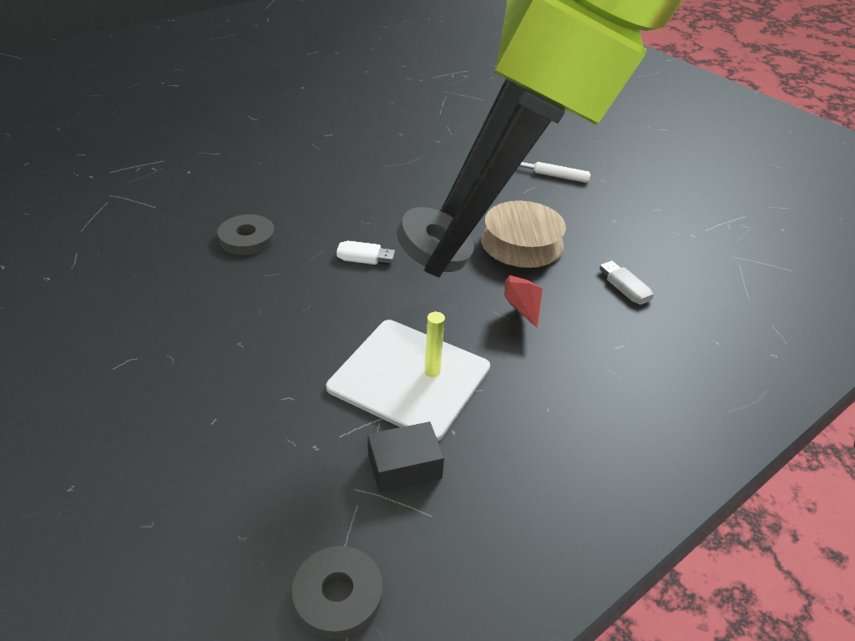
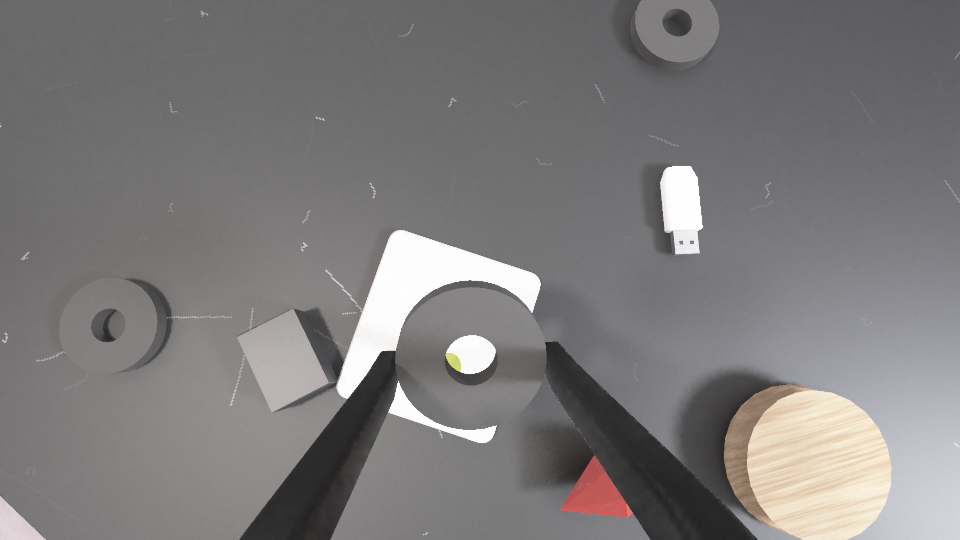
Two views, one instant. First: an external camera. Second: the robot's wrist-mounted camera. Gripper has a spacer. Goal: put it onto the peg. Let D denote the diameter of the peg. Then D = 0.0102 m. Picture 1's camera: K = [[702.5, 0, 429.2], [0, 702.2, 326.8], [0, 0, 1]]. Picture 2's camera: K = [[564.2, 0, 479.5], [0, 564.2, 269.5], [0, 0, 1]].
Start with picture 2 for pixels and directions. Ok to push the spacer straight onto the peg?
Not yet. Tilt the spacer's tail end 21° up in the image, pivoting on its leading end. Shift the spacer 7.8 mm left and 5.9 mm down in the image. Then guide it straight on.
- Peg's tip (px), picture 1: (436, 317)
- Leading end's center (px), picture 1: (432, 244)
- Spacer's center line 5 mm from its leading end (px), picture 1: (436, 238)
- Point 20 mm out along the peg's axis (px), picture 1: (437, 292)
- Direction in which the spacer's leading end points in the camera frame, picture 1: [-0.39, 0.64, 0.66]
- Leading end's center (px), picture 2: (470, 350)
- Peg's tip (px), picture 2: (447, 366)
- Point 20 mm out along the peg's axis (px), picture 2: (446, 367)
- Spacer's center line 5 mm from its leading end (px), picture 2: (470, 356)
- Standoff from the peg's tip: 47.3 mm
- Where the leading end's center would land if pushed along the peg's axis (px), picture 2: (468, 350)
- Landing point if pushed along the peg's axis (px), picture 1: (429, 307)
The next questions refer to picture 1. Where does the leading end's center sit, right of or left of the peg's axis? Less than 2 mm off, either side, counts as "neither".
Left
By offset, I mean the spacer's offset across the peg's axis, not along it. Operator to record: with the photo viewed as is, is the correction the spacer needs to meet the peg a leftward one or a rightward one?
Rightward
